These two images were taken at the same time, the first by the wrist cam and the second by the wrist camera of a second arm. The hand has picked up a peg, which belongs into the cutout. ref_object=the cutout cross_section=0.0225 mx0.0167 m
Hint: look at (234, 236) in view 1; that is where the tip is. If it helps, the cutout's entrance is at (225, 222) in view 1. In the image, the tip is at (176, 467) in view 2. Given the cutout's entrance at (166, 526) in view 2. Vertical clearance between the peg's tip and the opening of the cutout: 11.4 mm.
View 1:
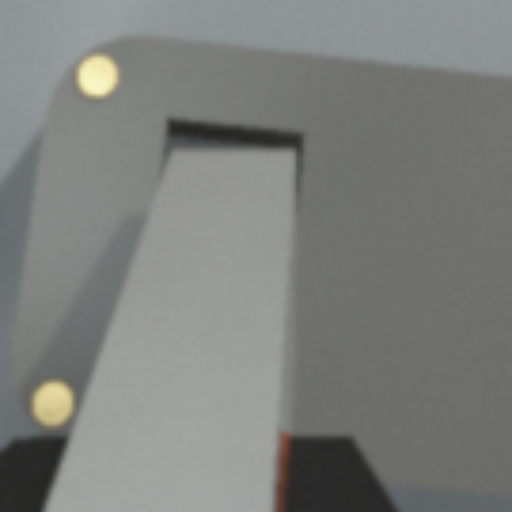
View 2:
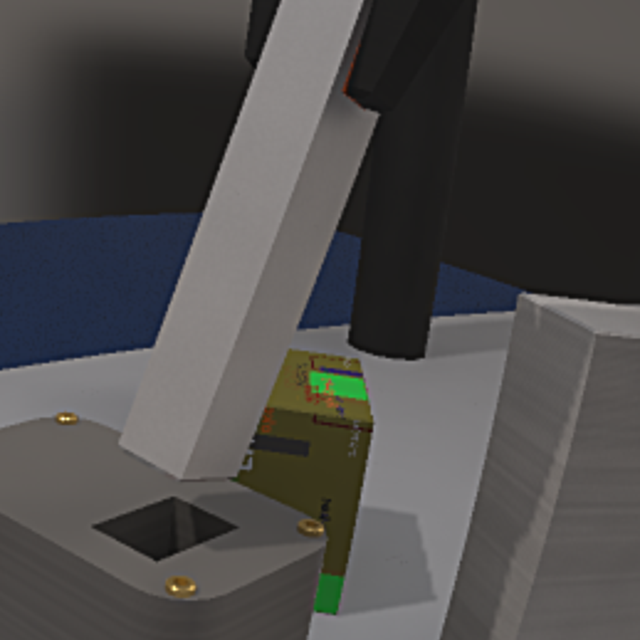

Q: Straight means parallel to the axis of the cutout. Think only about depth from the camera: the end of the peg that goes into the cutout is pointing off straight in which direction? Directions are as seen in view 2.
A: Toward the camera
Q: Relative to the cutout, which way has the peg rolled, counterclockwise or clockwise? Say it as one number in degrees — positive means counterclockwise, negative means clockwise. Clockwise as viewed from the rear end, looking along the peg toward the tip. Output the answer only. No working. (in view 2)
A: 7
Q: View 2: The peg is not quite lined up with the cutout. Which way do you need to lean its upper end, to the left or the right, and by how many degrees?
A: To the left, 15°
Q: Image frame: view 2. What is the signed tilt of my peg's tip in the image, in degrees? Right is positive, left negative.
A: -15°
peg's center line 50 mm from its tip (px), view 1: (204, 408)
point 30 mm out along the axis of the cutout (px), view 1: (251, 223)
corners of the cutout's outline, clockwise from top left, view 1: (167, 118), (304, 132), (285, 330), (142, 316)
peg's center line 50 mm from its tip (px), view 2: (278, 203)
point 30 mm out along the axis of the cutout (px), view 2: (181, 369)
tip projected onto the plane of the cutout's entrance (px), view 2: (170, 524)
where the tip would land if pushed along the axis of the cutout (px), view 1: (225, 235)
